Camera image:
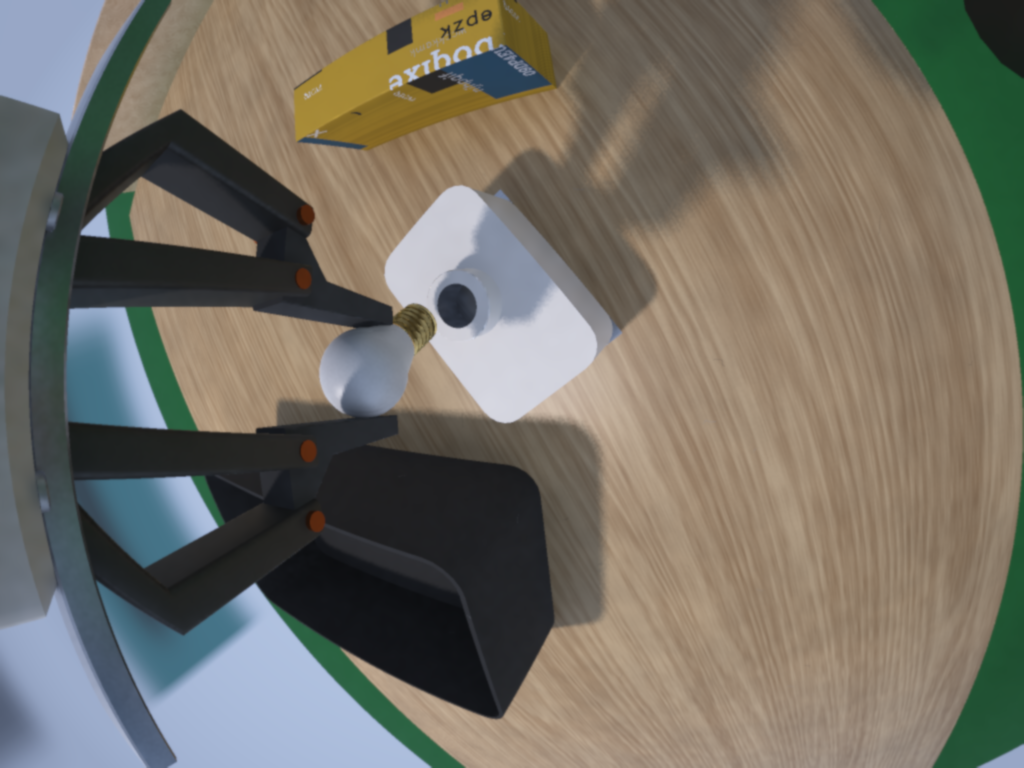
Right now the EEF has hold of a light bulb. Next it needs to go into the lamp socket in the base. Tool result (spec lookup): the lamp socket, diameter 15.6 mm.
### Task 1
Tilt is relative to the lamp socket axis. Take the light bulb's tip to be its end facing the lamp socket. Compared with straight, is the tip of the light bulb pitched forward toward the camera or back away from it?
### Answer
The tip is pitched forward toward the camera.
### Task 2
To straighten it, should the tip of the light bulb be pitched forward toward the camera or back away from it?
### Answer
The tip should be pitched back away from the camera.
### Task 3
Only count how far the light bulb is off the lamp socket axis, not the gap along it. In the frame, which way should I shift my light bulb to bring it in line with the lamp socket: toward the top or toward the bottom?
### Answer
top
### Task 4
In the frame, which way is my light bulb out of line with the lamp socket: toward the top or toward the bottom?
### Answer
bottom
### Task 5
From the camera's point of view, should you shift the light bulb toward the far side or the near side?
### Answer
The near side
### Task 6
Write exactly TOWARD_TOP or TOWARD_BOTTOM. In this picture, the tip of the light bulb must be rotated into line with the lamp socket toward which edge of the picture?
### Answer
TOWARD_BOTTOM
